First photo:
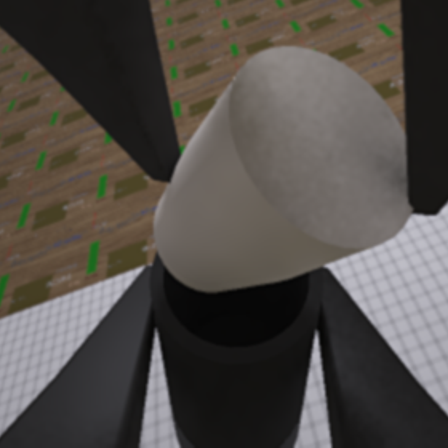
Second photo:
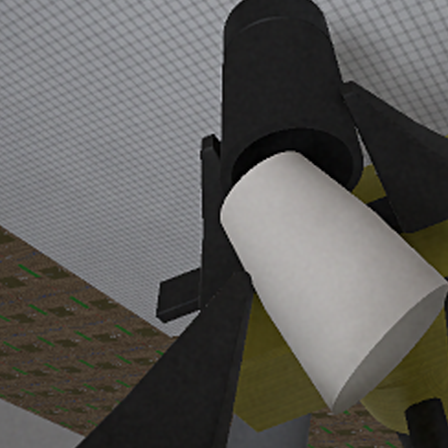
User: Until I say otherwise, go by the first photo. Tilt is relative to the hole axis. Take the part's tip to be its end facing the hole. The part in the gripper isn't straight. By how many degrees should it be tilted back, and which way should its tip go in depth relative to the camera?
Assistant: 20.0°, tip toward the camera
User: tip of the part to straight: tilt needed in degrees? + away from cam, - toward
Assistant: -20.0°
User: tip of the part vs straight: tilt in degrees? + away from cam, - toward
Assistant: +20.0°
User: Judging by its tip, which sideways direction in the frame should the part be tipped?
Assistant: Right
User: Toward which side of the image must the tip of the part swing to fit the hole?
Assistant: Right
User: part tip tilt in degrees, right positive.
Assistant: -24.7
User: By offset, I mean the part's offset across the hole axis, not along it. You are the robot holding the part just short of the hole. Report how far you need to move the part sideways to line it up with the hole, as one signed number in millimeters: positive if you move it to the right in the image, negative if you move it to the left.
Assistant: +5.6 mm
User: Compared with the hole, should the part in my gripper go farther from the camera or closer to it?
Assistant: It should go closer to the camera.
